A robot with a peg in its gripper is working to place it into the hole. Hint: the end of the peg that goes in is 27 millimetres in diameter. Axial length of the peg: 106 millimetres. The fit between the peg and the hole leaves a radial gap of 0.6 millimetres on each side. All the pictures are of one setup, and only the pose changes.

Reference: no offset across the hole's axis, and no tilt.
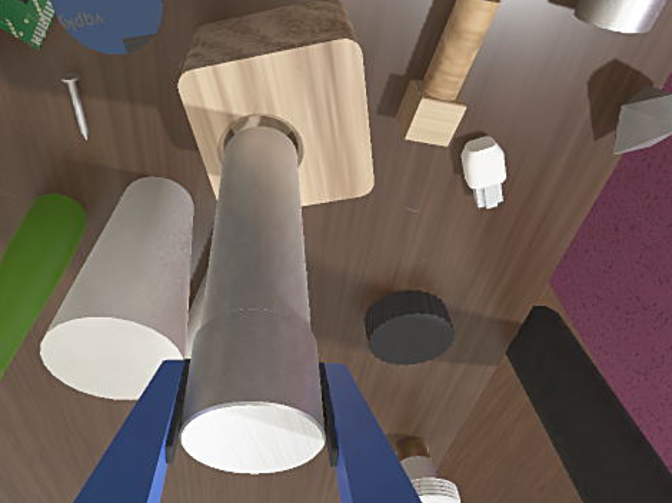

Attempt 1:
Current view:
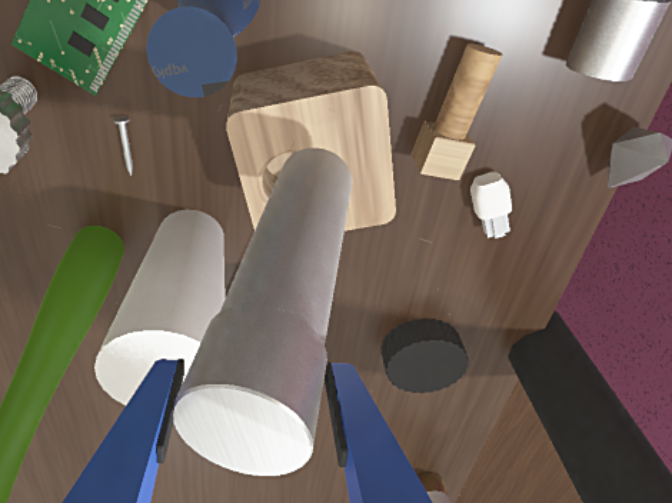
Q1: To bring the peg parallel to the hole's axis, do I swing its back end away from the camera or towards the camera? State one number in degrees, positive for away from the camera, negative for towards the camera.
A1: 2

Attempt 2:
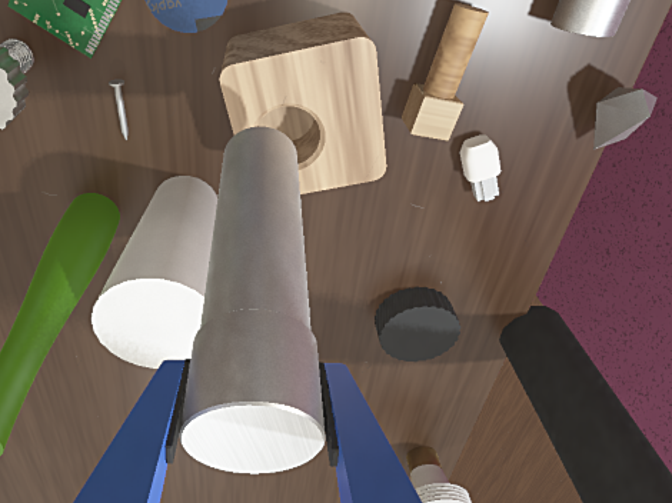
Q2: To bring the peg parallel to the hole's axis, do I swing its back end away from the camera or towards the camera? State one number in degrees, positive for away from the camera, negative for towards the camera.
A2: -5

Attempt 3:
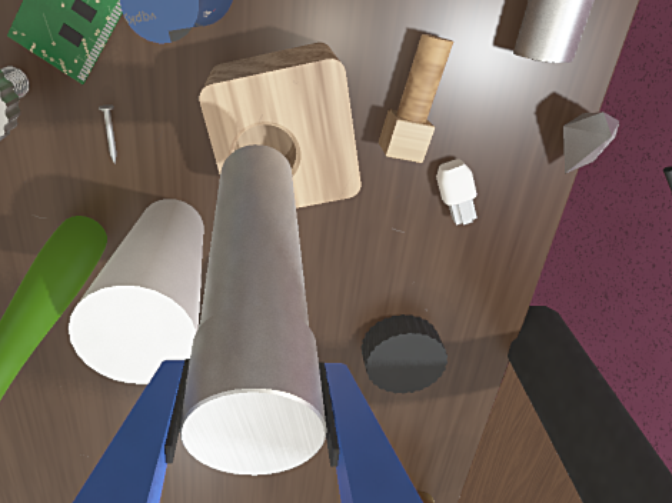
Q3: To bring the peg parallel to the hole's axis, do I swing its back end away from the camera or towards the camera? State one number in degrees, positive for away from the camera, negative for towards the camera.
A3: -6
